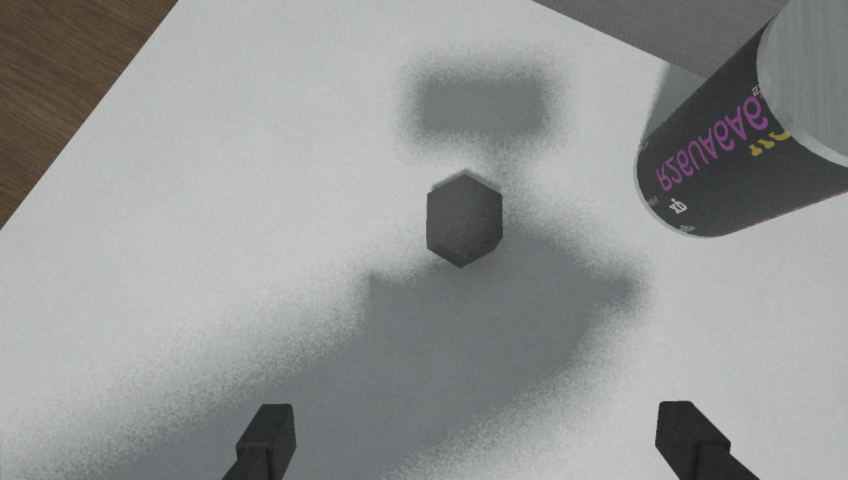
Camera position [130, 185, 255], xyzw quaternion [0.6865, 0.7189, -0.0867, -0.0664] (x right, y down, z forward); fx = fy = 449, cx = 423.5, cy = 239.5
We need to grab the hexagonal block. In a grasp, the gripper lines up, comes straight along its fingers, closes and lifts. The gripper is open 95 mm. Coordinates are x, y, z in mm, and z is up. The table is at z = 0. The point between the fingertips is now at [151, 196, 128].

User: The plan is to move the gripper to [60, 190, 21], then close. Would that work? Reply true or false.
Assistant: true

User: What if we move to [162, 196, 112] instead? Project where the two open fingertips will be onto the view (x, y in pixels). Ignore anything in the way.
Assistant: [308, 452] and [631, 450]

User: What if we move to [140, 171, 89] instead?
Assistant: [262, 367] and [528, 365]

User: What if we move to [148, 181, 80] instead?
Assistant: [295, 390] and [549, 388]

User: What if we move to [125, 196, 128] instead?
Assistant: [306, 326] and [649, 322]

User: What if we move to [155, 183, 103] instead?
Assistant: [279, 419] and [576, 417]

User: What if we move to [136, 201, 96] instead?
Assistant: [344, 360] and [623, 358]

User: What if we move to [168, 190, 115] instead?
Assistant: [282, 477] and [615, 475]

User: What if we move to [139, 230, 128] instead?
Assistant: [423, 384] and [781, 381]
